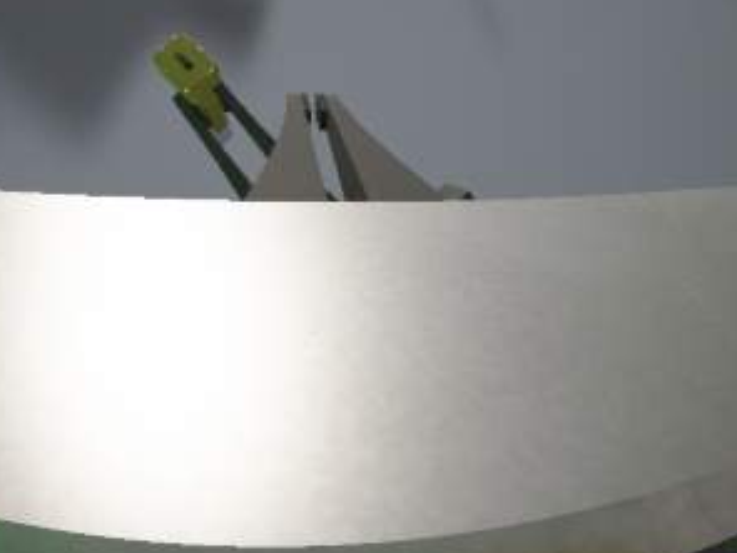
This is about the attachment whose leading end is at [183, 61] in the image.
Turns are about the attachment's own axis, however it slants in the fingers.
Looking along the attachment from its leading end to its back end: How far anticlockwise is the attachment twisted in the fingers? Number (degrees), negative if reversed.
6.2
